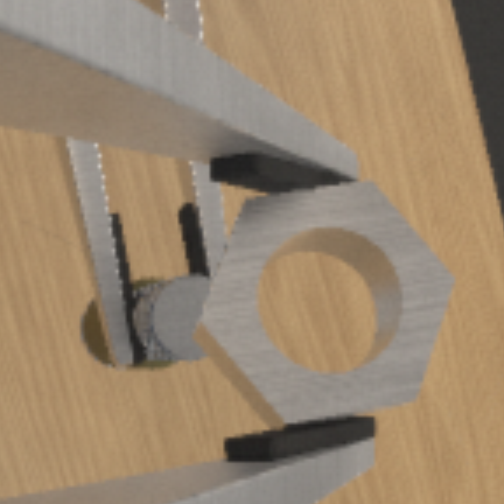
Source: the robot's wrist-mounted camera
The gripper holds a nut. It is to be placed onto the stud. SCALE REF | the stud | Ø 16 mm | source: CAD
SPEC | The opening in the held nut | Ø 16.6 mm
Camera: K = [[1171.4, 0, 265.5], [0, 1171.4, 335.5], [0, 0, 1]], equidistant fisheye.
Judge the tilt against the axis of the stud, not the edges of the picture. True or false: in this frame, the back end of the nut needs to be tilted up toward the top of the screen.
False
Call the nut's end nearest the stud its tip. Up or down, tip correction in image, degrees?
Up 6.8°
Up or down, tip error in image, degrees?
Down 6.8°
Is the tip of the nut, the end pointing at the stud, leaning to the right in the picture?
Yes
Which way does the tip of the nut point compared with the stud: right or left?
Right
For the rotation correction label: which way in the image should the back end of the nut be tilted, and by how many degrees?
Right, 8.2°
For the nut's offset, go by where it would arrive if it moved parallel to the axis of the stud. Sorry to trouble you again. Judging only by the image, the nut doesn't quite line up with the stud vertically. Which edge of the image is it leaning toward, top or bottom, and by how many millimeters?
Bottom, 2.2 mm
